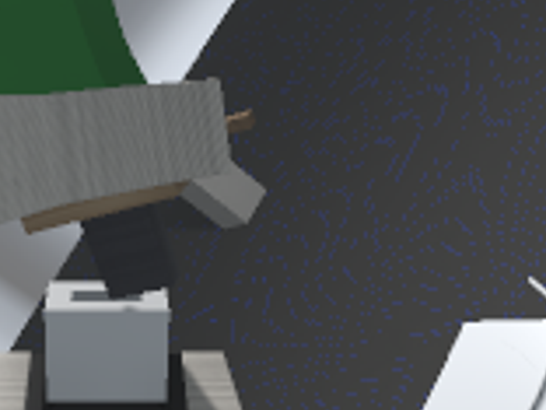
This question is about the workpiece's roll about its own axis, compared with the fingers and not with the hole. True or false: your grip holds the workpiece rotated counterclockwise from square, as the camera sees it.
True

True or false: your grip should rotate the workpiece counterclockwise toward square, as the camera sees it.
False

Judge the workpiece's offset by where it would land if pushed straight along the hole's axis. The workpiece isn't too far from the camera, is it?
No, it isn't.

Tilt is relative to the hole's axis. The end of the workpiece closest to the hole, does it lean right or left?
It leans right.

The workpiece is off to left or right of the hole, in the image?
Right

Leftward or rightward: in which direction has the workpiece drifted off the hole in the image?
Rightward

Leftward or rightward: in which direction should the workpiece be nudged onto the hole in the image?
Leftward

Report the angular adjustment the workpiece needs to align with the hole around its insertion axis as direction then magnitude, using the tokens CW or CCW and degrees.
CCW 21.2

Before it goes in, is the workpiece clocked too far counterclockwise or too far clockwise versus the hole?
clockwise
